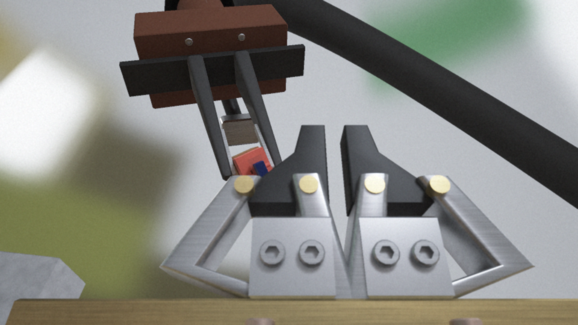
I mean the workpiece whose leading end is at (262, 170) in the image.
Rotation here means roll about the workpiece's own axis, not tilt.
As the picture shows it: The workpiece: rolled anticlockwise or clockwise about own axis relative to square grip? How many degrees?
anticlockwise, 15°
